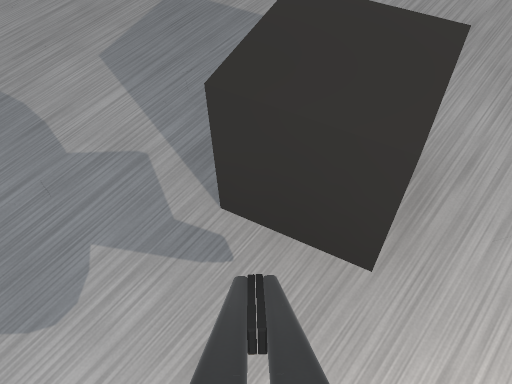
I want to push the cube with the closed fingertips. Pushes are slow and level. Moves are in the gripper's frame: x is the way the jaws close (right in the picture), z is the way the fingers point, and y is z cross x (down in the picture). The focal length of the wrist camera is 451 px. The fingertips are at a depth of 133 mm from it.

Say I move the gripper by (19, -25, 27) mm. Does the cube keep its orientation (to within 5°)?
Yes.
